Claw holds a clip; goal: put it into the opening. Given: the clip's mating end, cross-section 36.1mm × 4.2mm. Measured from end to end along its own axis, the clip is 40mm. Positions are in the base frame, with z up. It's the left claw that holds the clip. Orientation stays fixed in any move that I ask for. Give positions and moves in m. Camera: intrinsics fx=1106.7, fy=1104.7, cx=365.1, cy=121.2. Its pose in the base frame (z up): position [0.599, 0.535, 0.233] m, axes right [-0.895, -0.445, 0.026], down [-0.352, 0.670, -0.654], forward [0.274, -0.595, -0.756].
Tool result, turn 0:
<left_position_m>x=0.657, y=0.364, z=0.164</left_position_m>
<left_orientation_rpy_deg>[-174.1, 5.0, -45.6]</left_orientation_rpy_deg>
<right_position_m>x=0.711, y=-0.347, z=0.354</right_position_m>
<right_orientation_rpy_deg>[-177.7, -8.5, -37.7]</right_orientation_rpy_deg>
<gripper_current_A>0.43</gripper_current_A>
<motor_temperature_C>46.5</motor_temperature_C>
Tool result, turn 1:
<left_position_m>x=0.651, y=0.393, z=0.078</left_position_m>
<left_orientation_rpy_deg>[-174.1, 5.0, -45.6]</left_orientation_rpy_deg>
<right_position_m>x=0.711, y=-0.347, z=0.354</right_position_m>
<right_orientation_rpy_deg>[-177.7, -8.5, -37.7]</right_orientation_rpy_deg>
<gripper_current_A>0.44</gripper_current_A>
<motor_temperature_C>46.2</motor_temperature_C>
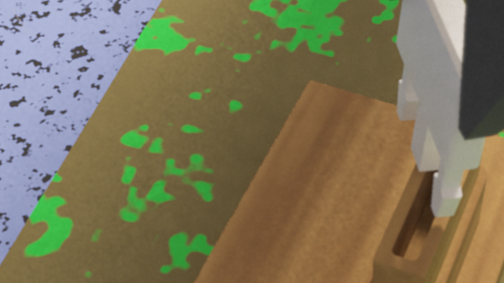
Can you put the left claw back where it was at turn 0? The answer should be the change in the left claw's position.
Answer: x=0.006, y=-0.029, z=0.086
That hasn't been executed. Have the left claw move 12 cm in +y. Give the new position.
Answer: x=0.651, y=0.513, z=0.078
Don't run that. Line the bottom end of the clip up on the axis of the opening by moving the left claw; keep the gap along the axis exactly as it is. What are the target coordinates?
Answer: x=0.647, y=0.398, z=0.078
